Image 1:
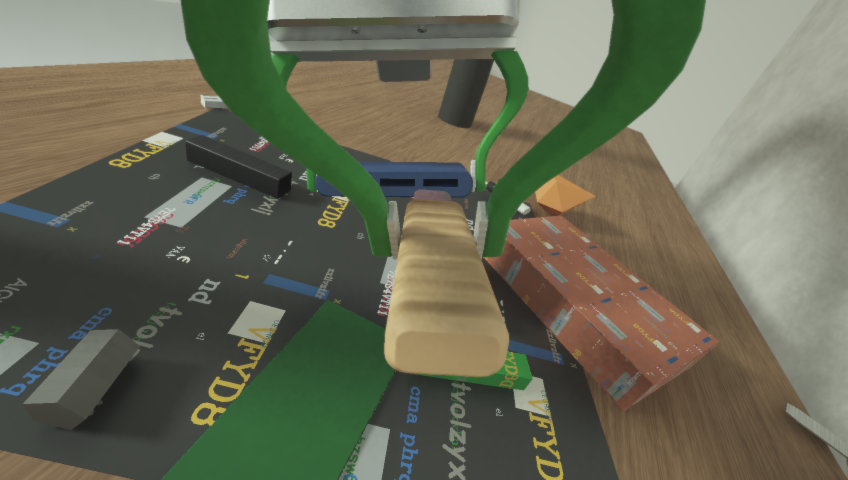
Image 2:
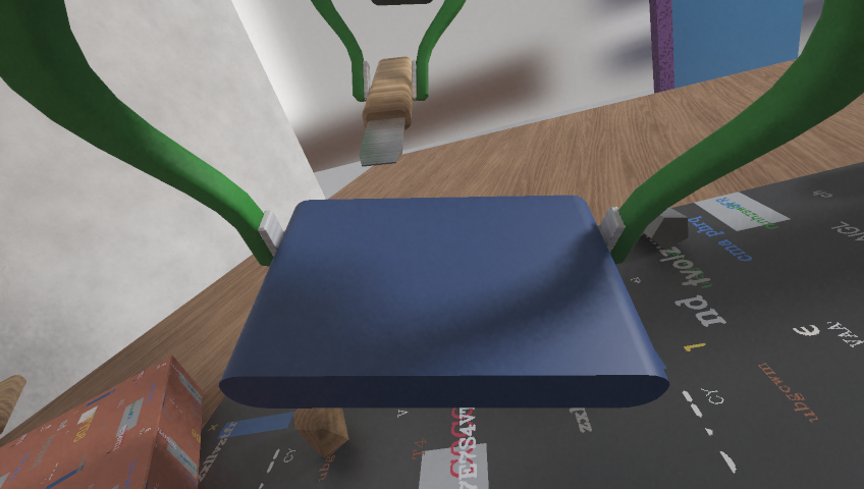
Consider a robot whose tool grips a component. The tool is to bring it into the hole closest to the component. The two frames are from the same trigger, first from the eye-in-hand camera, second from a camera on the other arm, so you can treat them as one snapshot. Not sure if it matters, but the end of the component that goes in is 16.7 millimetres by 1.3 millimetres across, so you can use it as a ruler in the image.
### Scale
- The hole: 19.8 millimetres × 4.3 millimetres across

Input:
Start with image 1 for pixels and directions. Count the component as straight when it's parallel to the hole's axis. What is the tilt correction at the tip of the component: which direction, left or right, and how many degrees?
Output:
Right, 2°
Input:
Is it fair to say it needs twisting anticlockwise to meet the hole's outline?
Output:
Yes
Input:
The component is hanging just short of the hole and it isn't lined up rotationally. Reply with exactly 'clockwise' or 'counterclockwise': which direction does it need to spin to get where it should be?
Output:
counterclockwise
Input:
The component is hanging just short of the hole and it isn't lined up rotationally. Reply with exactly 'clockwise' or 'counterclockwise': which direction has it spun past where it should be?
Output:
clockwise
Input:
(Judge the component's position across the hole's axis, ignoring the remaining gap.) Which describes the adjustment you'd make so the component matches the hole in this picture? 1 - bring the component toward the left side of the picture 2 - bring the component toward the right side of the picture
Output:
2
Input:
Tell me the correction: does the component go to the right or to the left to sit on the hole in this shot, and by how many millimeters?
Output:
To the right, 5 millimeters
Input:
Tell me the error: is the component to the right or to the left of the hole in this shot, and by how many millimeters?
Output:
To the left, 5 millimeters
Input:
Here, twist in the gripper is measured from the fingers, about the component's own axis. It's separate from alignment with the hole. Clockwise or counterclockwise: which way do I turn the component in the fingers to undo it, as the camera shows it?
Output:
counterclockwise
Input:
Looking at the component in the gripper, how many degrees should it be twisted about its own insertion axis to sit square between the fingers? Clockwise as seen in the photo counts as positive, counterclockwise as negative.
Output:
-5°
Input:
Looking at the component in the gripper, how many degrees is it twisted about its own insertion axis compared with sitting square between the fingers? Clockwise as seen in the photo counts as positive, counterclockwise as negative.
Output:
5°
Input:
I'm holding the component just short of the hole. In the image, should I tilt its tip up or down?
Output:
Down
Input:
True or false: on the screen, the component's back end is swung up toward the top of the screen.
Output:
False
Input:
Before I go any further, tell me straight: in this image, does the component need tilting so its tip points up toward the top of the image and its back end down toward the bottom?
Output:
No
